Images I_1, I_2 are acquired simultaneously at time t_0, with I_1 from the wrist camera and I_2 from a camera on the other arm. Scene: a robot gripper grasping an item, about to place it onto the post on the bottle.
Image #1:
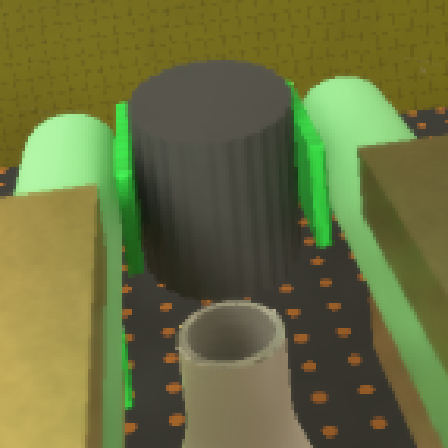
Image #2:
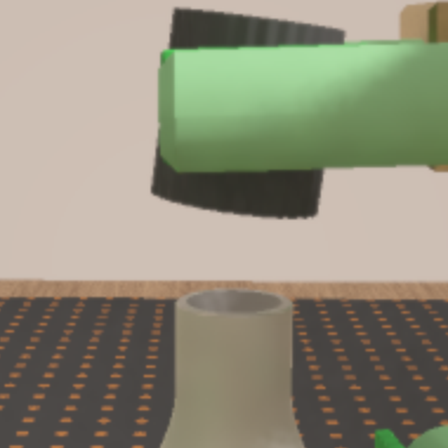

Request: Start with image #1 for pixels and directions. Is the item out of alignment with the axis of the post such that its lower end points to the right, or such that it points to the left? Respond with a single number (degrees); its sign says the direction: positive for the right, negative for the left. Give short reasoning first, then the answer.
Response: Lower end at [222, 247]
20 mm back along its center line: [209, 102]
If it were straight, that would be at [205, 93]
The difference has a component of 3.1 px to the right
At about 8.61 px/mm, that's 3.1 / 8.61 = 0.4 mm
Its back end leans asin(0.4 / 20) = 1° that way, so its lower end points to the left
Final answer: -1

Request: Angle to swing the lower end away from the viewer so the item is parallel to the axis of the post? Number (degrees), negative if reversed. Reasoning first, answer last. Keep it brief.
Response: If it were straight, the item would be seen about 60° from end-on
It's seen about 52° from end-on
Its back end leans 60 - 52 = 8° toward the viewer, so its lower end points away from the viewer
Final answer: -8

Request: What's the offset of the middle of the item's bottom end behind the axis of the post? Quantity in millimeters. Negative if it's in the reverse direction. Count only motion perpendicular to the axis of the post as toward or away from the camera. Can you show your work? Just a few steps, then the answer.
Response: Image #1: lower end at [222, 247], post at [230, 332]
Image #2: lower end at [233, 202], post at [234, 301]
Let g be the gap along the axis, d the offset away from image #1's camera, and s the offset to the right in image #1
s ≈ 0.2 mm
In image #1 it looks 9.5 mm out along the axis: 0.82 g + 0.57 d = 9.5
In image #2 it looks -0.2 mm across the axis (right is positive): -1.0 d + 0.02 s = -0.2
Solving: g = 11.4 mm, d = 0.2 mm
Final answer: 0.2

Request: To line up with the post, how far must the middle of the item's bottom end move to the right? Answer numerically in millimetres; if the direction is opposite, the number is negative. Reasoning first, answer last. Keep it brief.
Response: Lower end at [222, 247], post at [230, 332]
Gap along the axis ≈ 11.5 mm
Pushed straight on, it lands at [231, 331]
Its miss has a component of 1.4 px to the right
Scale that way ≈ 8.04 px/mm
Offset = 1.4 / 8.04 = 0.2 mm
Final answer: -0.2
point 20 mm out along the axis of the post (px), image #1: [214, 184]
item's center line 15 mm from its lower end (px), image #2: [252, 69]
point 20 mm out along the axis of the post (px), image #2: [236, 127]
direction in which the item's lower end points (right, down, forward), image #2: [-0.13, 0.97, 0.20]
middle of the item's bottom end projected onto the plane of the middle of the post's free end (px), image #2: [232, 300]

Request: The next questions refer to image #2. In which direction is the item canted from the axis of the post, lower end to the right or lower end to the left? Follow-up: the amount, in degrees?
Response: 7° left

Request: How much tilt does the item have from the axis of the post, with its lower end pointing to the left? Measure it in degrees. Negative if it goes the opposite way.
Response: 7
